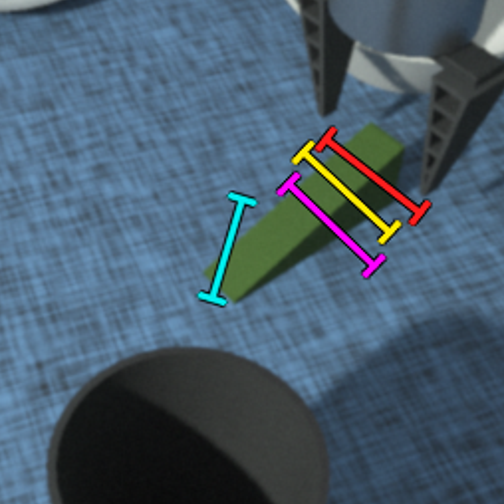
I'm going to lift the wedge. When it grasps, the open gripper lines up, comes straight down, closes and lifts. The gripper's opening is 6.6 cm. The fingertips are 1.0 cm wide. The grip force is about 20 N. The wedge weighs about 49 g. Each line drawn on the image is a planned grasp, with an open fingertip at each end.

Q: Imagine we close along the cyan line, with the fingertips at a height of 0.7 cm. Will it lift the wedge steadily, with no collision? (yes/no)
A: no
